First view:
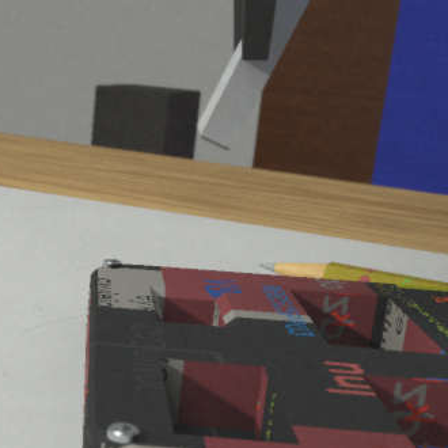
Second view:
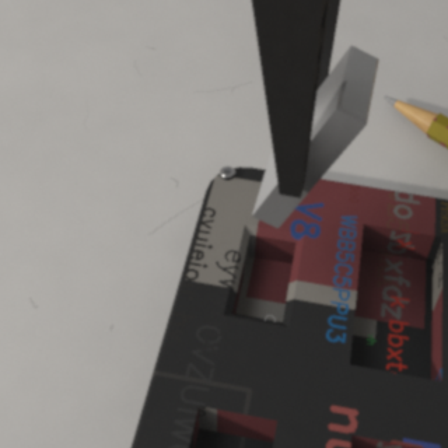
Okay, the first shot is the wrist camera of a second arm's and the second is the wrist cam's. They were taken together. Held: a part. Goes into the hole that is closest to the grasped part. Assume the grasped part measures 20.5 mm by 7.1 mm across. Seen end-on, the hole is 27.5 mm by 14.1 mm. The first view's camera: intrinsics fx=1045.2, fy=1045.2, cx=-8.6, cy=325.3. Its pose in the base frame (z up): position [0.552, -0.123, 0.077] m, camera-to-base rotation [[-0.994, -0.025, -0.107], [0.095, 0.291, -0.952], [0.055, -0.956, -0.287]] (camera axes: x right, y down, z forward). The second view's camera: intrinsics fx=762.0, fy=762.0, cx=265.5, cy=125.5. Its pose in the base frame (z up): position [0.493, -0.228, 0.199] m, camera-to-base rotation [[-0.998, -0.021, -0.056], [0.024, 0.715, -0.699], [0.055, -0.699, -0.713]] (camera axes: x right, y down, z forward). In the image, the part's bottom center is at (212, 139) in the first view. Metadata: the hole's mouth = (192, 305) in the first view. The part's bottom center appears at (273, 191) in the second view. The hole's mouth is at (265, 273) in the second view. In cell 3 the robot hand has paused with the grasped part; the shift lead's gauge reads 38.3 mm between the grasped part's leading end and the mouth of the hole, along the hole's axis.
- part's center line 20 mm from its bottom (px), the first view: (256, 53)
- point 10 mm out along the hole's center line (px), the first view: (197, 263)
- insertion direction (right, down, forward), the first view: [-0.06, 0.96, 0.29]
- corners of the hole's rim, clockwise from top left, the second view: (250, 230), (296, 238), (282, 319), (232, 310)
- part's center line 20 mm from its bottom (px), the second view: (308, 146)
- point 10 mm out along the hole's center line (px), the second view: (267, 252)
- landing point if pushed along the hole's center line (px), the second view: (264, 277)
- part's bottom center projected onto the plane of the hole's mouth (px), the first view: (192, 307)
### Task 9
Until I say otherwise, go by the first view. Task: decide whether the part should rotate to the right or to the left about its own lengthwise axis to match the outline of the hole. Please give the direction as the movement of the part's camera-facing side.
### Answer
right
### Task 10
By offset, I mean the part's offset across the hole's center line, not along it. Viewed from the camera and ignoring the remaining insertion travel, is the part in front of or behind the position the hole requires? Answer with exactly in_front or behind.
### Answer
in_front
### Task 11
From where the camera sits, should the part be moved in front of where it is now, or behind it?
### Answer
behind
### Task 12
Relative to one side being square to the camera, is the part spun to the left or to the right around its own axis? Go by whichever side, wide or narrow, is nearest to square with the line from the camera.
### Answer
right
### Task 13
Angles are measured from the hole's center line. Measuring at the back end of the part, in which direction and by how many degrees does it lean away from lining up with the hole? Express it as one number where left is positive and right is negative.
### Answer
-21°
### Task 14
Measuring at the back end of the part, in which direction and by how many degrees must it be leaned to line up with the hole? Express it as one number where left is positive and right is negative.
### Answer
+21°
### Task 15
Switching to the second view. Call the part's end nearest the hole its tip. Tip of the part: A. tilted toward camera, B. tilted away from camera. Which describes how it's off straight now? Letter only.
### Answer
B
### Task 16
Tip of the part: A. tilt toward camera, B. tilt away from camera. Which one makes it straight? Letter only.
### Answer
A
